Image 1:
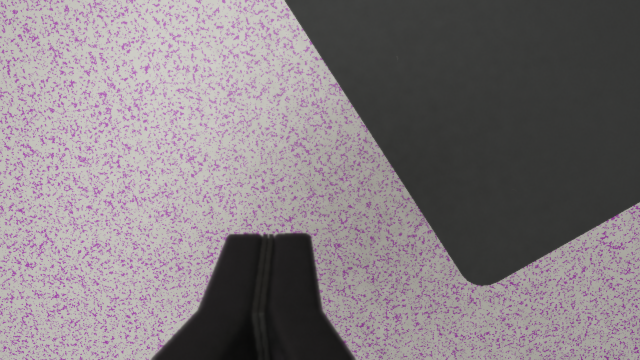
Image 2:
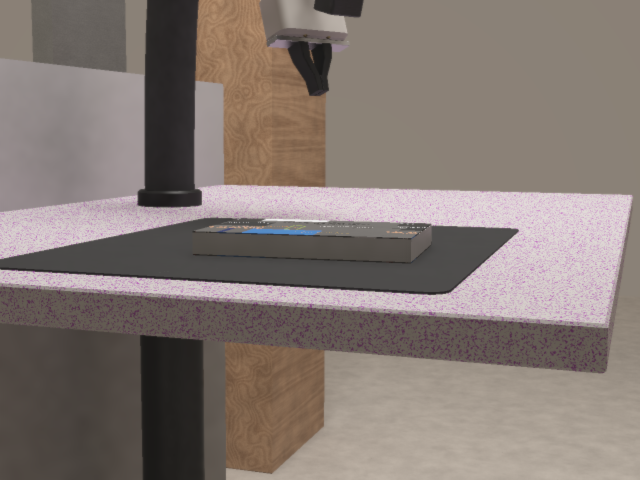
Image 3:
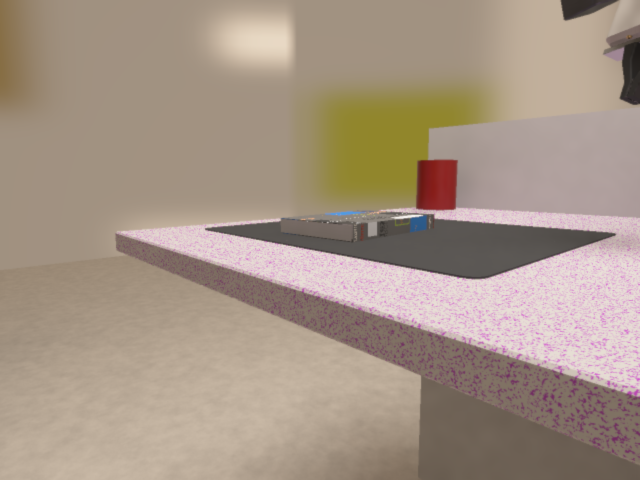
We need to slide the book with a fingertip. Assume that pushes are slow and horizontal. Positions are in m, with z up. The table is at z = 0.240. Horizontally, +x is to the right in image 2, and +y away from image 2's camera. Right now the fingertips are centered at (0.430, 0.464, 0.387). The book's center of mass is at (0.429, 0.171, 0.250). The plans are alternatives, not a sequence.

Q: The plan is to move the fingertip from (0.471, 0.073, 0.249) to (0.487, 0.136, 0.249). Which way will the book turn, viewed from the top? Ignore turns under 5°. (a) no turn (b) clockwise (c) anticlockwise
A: c

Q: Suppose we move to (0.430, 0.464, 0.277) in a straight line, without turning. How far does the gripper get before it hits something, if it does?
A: All the way

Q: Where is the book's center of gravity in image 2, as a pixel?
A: (317, 238)
